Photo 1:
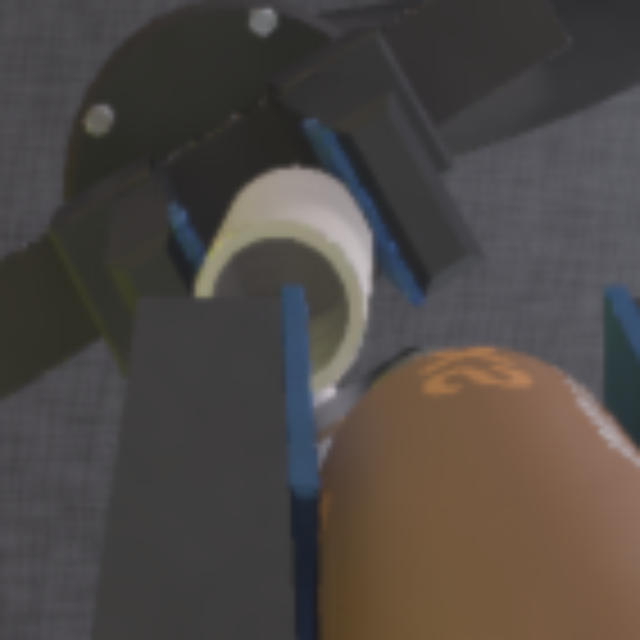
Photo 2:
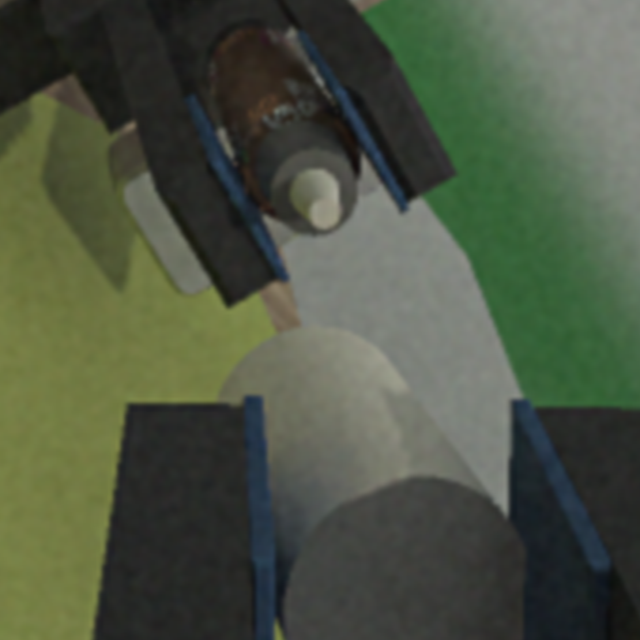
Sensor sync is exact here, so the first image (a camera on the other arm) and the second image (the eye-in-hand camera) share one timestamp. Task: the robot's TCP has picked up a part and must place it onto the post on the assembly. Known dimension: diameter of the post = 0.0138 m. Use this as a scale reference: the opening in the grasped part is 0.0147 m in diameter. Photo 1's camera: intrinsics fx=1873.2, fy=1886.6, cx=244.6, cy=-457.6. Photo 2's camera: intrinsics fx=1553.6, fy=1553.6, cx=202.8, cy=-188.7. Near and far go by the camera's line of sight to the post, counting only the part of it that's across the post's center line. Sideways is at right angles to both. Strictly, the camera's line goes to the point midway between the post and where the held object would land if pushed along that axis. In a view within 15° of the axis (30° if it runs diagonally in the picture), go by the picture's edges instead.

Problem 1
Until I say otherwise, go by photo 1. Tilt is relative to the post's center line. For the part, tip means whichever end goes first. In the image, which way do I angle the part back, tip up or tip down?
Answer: Tip up

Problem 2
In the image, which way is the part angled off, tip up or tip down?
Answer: Tip down

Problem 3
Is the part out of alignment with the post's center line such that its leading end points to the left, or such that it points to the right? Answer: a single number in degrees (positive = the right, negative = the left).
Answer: -5

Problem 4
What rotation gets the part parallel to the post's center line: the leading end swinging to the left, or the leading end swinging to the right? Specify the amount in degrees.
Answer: 5 degrees right

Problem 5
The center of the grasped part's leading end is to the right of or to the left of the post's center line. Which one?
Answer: left

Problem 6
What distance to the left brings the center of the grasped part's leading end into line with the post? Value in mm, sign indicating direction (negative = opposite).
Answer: -9.4

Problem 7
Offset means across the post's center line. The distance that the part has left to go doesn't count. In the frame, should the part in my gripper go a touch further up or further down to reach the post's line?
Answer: up

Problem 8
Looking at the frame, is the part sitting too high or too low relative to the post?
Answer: Too low
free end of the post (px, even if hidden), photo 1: [432, 410]
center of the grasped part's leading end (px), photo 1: [279, 310]
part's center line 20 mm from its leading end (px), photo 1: [291, 266]
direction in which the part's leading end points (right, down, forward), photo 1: [-0.09, -0.15, -0.98]
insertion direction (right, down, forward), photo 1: [0.00, -0.21, -0.98]
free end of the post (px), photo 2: [325, 213]
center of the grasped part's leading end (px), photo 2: [309, 425]
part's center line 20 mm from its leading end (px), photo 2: [370, 533]
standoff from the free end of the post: 69.9 mm
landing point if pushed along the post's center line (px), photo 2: [242, 210]
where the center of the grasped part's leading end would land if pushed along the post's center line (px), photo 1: [297, 505]
